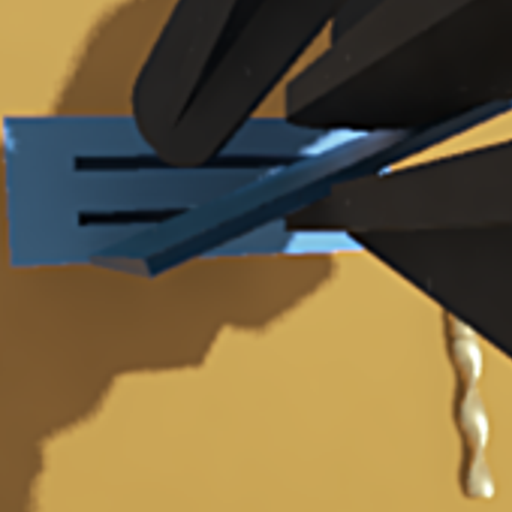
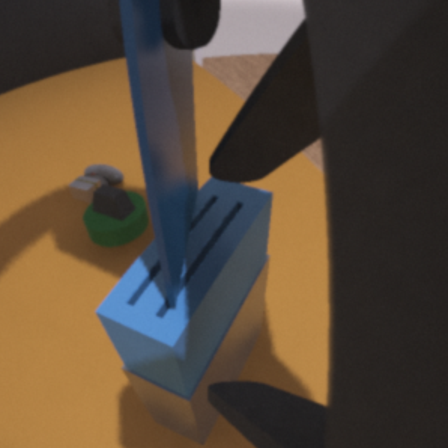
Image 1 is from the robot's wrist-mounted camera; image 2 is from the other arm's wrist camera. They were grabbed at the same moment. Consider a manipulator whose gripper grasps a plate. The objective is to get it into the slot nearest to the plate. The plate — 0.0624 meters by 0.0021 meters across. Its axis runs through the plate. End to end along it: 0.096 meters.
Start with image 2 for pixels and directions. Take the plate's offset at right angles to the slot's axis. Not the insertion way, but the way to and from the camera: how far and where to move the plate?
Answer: 1.1 mm farther from the camera
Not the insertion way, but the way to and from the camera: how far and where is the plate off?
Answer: 1.1 mm too close to the camera
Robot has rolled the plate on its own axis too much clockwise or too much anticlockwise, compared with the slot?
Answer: anticlockwise
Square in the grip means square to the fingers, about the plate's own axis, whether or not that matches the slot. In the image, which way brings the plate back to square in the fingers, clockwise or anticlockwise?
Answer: clockwise
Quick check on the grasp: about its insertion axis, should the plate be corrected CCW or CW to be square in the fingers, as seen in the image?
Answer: CW
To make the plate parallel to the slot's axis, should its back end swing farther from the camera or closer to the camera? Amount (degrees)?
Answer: Farther, 1°
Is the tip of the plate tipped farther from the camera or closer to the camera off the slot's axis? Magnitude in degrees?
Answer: Farther, 1°
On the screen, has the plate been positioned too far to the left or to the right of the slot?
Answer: It has been positioned too far to the right.
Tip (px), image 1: (225, 199)
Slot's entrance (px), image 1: (228, 214)
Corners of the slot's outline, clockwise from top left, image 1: (78, 212), (361, 204), (361, 215), (79, 225)
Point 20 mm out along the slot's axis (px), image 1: (250, 211)
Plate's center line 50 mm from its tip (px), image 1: (292, 180)
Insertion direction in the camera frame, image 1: [-0.35, -0.02, 0.94]
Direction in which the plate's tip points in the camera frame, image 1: [-0.35, 0.00, 0.94]
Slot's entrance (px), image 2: (177, 241)
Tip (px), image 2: (185, 237)
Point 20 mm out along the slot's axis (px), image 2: (171, 198)
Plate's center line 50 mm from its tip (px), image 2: (173, 108)
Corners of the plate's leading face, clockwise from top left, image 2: (193, 189), (198, 189), (176, 305), (169, 305)
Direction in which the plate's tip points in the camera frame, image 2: [-0.02, 0.56, 0.83]
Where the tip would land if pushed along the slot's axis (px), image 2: (186, 242)
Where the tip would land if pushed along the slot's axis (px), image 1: (223, 199)
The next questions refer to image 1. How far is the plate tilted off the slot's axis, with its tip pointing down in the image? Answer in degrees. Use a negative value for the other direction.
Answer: 1
